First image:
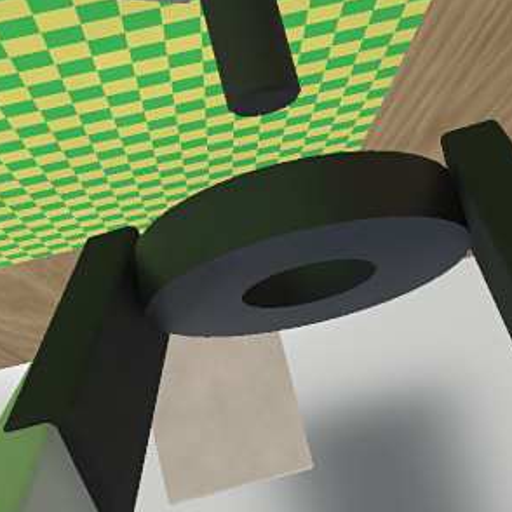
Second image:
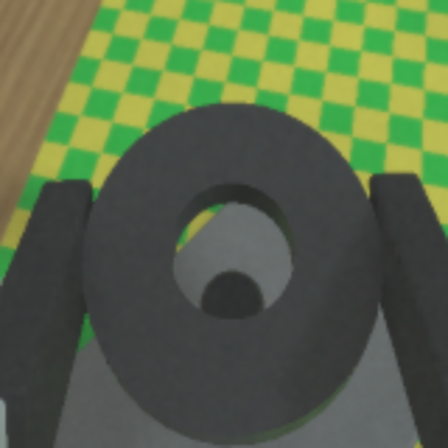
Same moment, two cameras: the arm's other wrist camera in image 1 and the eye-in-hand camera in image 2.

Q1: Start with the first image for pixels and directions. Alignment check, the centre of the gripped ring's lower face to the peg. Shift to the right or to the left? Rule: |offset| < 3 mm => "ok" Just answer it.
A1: ok

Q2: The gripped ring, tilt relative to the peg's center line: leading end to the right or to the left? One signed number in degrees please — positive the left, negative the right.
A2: -1

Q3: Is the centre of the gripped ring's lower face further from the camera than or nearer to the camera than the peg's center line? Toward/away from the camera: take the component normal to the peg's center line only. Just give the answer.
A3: Nearer

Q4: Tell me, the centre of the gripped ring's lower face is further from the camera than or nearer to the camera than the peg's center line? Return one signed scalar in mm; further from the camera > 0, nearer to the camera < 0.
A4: -2.4

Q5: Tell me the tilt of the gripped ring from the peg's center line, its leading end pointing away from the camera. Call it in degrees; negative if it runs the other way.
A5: 9

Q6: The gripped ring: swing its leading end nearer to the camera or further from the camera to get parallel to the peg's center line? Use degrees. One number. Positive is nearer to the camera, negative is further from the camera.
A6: 9
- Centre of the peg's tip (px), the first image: (265, 104)
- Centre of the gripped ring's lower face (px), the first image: (294, 225)
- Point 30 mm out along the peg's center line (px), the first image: (322, 317)
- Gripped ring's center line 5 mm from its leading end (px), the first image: (303, 260)
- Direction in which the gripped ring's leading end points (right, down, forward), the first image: [-0.21, -0.91, 0.35]
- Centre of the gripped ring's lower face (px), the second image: (232, 266)
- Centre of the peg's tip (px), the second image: (232, 302)
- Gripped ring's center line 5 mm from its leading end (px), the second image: (232, 255)
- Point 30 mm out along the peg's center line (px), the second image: (230, 206)
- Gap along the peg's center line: 17.8 mm
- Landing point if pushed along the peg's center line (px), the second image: (233, 318)
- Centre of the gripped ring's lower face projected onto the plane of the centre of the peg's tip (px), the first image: (261, 99)
